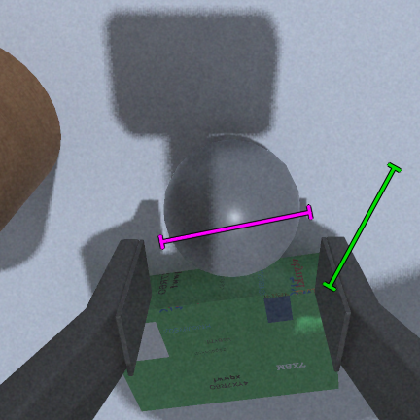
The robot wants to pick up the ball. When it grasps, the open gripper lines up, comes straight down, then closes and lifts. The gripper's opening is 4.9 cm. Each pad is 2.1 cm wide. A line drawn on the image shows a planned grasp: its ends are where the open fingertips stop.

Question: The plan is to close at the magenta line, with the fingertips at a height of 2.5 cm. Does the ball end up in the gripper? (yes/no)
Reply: yes
